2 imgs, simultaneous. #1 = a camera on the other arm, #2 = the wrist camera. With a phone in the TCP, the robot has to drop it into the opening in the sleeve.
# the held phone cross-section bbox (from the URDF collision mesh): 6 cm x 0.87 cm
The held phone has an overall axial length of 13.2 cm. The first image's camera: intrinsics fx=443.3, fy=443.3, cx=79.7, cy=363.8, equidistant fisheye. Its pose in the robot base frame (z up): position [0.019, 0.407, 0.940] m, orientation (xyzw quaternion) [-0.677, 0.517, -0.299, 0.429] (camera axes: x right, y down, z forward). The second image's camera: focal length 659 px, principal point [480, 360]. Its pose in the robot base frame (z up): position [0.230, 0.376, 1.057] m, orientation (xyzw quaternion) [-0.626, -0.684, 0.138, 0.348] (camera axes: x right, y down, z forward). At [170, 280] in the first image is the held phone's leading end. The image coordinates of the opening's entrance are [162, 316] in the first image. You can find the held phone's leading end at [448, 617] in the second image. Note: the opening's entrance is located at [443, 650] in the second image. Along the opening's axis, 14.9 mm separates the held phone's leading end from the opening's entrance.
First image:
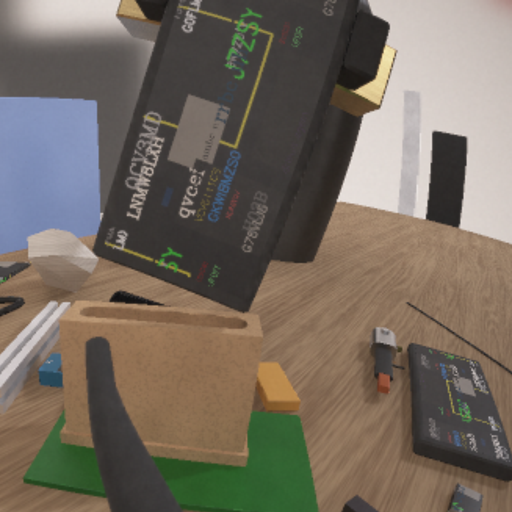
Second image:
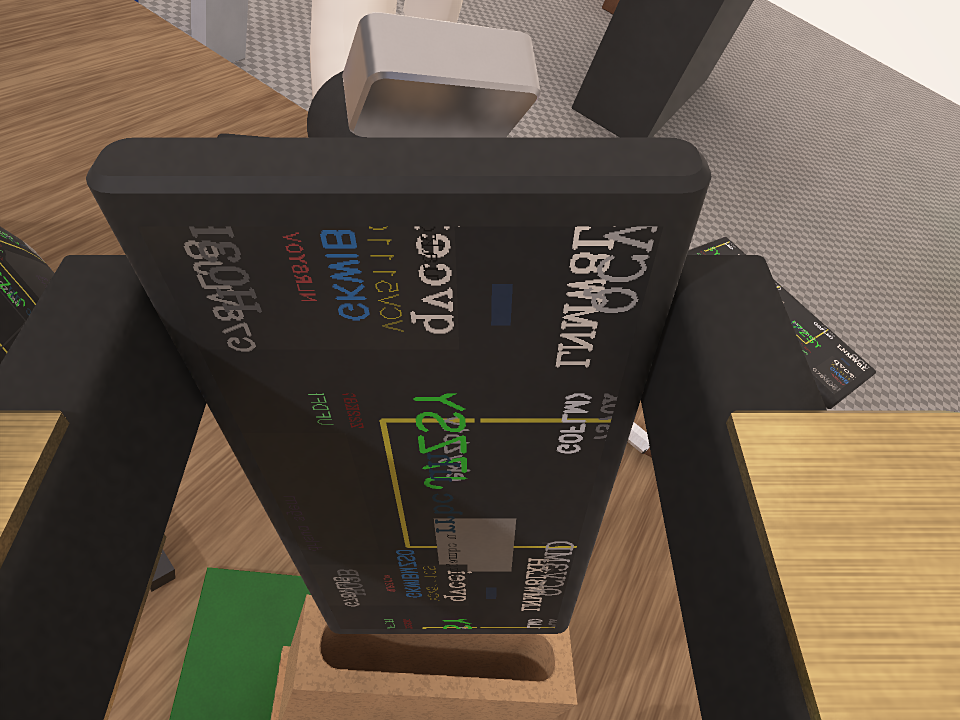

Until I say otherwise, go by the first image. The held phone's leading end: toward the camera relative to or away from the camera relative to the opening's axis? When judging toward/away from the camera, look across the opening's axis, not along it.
Toward
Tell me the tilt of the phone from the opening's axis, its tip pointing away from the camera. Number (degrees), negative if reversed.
1
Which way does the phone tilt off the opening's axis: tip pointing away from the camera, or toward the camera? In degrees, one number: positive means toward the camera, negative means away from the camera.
-1
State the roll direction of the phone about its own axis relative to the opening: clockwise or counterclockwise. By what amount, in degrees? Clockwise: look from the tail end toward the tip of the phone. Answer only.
1 deg clockwise
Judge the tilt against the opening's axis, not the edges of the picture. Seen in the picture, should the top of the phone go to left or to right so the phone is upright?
left
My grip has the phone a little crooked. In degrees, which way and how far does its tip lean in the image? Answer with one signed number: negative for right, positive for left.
18°
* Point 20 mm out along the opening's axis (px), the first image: [164, 264]
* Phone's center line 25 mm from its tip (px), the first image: [193, 215]
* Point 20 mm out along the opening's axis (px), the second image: [465, 624]
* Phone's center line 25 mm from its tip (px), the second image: [444, 579]
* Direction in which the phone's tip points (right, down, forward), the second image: [0.00, 0.64, 0.77]
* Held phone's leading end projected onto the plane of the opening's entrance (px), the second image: [433, 636]
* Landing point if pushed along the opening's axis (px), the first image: [168, 319]
